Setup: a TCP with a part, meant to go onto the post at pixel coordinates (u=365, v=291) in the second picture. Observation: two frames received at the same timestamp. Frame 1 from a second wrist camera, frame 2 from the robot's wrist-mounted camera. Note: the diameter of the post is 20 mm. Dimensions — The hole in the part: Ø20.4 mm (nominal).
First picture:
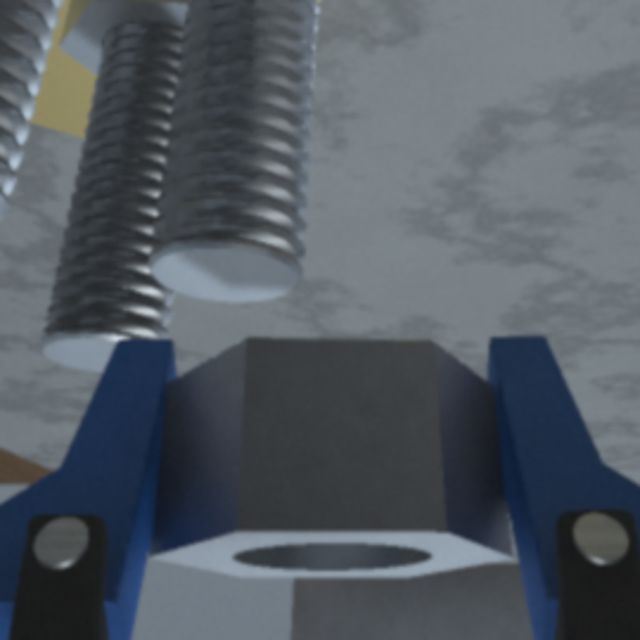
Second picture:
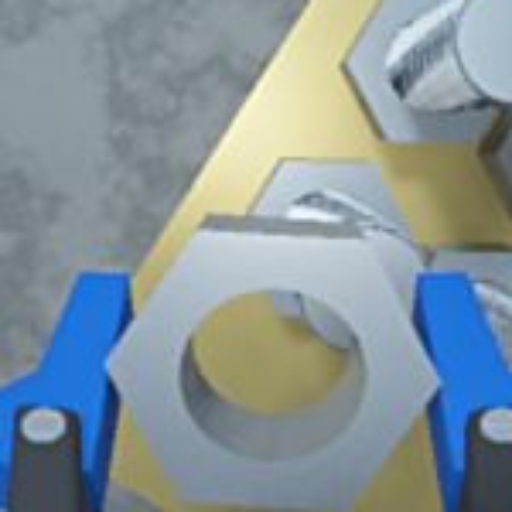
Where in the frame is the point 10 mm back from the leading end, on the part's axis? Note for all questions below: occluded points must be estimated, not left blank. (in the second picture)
(272, 360)

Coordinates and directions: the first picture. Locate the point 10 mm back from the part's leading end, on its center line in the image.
(332, 481)

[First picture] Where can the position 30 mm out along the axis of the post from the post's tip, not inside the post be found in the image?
(196, 555)

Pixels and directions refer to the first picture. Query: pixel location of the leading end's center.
(331, 383)

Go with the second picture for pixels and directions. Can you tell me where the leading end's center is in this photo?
(272, 339)

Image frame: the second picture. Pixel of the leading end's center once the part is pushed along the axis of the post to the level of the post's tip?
(269, 317)

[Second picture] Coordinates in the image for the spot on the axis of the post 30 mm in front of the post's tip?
(403, 341)

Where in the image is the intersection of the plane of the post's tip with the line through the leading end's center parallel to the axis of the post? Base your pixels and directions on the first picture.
(335, 269)

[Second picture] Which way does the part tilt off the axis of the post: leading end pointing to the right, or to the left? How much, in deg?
2 degrees right

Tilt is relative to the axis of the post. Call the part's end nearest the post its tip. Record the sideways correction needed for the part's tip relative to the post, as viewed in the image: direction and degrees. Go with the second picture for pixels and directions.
Left, 2°

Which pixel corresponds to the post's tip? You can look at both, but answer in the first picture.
(225, 276)

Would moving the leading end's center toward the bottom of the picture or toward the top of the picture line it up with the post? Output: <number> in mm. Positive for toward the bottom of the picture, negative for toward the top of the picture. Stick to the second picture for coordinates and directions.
-3.5

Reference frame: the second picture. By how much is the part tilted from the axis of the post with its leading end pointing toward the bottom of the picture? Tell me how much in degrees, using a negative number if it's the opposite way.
-1
